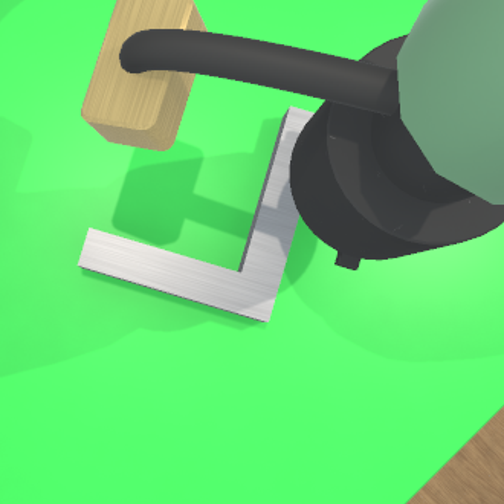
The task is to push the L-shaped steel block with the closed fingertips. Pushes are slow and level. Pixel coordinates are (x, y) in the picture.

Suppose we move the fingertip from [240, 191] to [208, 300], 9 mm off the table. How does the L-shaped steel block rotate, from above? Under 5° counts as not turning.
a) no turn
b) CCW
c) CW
a
